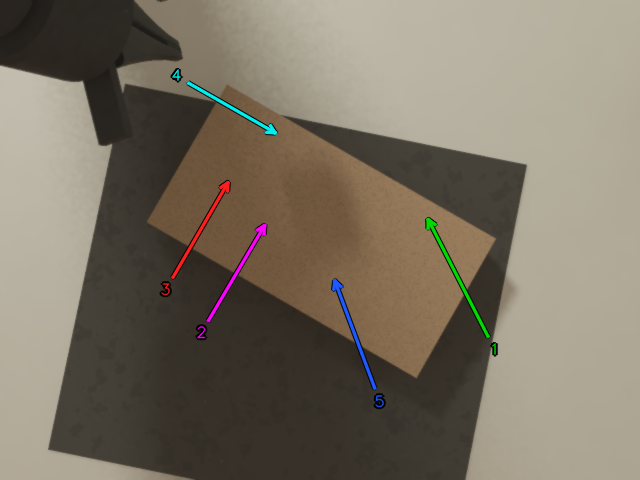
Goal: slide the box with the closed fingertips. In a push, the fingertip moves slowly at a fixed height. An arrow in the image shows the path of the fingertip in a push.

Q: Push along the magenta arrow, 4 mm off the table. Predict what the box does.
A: It slides, and turns clockwise by about 15° (seen from above).
